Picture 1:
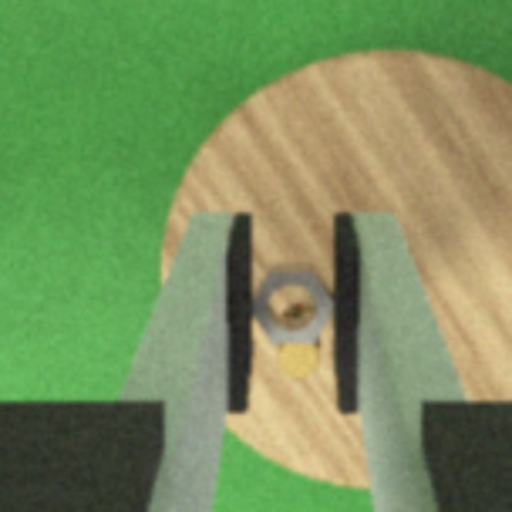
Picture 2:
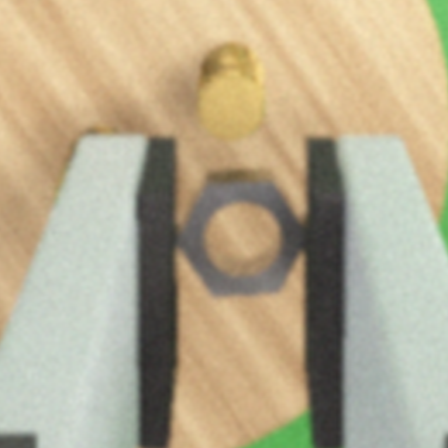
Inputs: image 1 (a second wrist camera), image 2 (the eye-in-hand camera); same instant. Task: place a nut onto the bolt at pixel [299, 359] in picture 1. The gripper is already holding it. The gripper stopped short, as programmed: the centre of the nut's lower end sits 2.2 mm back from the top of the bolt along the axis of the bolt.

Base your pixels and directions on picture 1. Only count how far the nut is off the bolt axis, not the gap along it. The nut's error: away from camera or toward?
Toward the camera.
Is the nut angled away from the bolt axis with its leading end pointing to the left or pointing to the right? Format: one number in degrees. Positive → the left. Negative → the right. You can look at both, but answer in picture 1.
-1
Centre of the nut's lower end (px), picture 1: [292, 297]
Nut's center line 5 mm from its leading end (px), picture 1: [292, 308]
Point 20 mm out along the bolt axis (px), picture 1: [298, 415]
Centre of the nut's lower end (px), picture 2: [241, 223]
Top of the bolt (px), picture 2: [231, 108]
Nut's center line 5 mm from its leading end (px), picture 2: [242, 239]
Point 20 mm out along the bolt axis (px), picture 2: [231, 162]
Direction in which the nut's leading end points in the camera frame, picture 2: [-0.02, -0.20, 0.98]
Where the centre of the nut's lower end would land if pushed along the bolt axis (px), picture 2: [241, 216]
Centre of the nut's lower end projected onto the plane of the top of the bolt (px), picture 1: [292, 292]
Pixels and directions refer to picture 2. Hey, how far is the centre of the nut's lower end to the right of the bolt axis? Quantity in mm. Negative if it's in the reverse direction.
0.9
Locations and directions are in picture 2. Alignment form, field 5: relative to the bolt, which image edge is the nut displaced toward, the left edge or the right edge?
Right edge
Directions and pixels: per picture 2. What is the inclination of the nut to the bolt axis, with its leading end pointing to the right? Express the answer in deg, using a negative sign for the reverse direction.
-1
